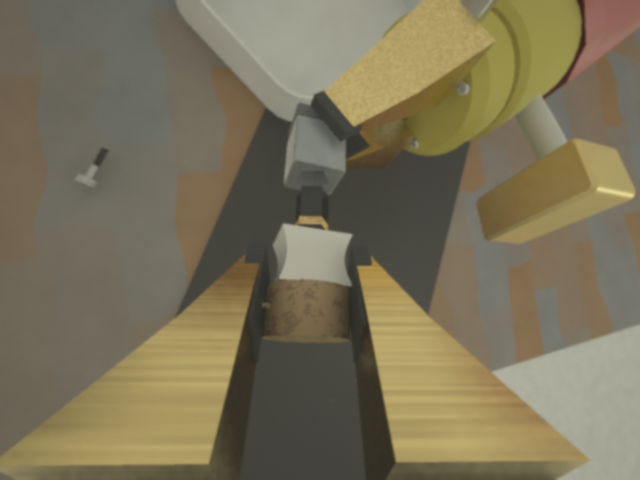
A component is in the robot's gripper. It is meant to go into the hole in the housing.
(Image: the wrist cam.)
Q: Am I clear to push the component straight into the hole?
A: Yes. It's lined up and straight, so guide it straight in.
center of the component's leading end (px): (312,193)
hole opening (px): (313,179)
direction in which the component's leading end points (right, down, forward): [0.02, -0.92, 0.38]
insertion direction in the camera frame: [0.03, -0.92, 0.39]
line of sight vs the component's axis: 59 degrees
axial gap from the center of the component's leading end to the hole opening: 5.4 mm
